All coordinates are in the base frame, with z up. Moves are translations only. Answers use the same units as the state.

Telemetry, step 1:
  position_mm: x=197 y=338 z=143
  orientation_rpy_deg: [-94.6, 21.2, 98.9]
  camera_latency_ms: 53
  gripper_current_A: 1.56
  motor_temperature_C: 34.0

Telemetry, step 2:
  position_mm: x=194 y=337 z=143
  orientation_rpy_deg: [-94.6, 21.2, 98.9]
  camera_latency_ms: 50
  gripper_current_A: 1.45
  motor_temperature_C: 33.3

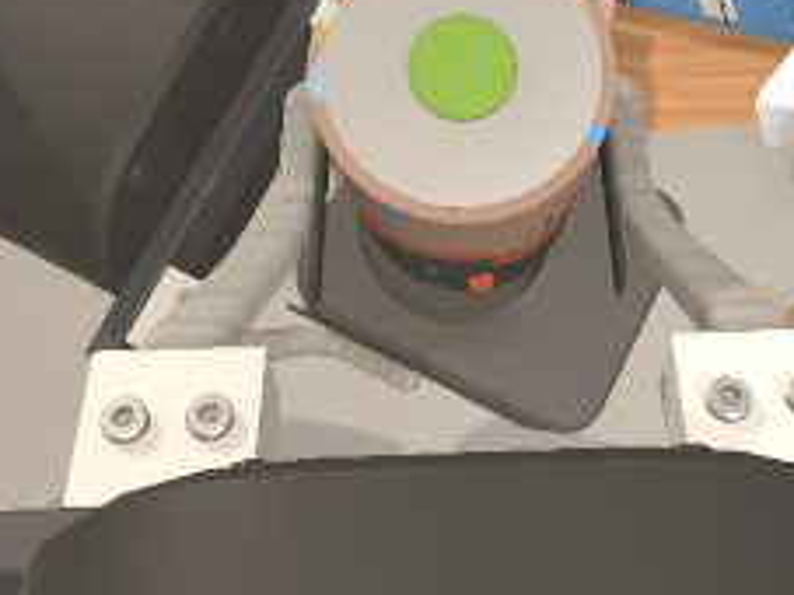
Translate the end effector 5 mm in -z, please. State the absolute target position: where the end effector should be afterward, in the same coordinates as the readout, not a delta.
x=194 y=337 z=138
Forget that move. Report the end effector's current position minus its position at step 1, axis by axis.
x=-3 y=-1 z=0
